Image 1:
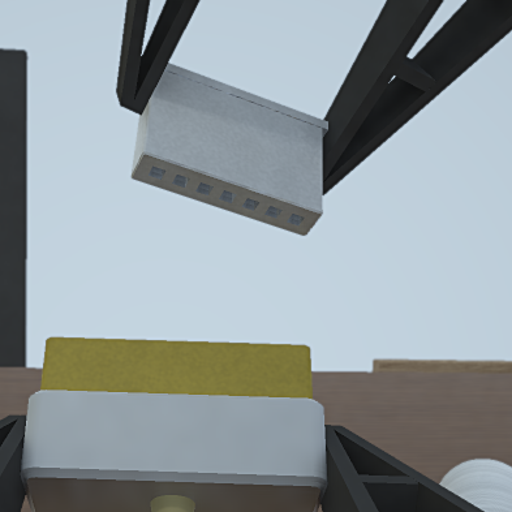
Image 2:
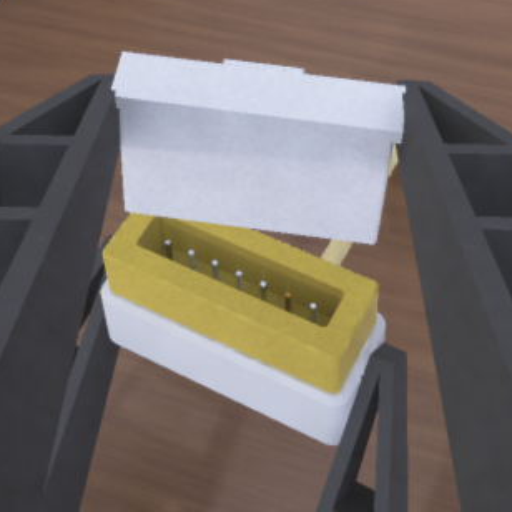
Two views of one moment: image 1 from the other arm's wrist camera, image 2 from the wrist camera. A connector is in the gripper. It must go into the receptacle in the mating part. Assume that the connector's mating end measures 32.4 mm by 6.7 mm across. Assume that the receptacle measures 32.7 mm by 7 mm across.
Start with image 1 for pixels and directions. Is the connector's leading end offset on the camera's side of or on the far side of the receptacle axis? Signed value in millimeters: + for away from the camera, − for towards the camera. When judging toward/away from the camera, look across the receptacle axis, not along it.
-7.4

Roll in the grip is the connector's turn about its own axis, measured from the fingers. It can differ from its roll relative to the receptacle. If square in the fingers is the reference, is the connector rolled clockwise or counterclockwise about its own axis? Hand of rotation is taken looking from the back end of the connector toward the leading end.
clockwise

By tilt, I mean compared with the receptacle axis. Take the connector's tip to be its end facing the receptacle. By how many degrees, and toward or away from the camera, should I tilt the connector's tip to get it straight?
2.2 degrees, away from the camera.

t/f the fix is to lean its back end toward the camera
true

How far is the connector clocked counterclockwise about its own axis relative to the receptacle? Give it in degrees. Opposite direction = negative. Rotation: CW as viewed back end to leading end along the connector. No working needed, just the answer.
+20.2

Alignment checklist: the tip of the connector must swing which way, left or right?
right

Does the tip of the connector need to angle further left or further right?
Further right
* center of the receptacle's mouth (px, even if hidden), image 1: x=177, y=364
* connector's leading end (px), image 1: x=227, y=196
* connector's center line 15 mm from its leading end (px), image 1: x=232, y=133
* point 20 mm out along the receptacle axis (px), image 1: x=180, y=264
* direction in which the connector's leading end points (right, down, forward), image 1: [-0.08, 0.85, -0.52]
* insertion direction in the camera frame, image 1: [-0.03, 0.87, -0.49]
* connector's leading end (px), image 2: x=252, y=208
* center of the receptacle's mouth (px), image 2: x=238, y=267
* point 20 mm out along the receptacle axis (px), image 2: x=233, y=185
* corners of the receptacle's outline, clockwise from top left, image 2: x=158, y=211, x=346, y=291, x=325, y=328, x=134, y=244
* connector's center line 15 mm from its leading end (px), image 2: x=256, y=131
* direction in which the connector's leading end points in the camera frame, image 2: [-0.04, 0.71, 0.70]
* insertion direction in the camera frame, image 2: [0.03, 0.71, 0.71]
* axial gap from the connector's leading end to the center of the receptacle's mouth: 28.3 mm
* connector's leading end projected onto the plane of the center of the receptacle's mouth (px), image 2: x=258, y=327
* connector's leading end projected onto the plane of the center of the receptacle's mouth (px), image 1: x=227, y=339

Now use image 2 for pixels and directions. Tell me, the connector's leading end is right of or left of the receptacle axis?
right

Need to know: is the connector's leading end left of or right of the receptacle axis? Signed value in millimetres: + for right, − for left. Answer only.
+2.4
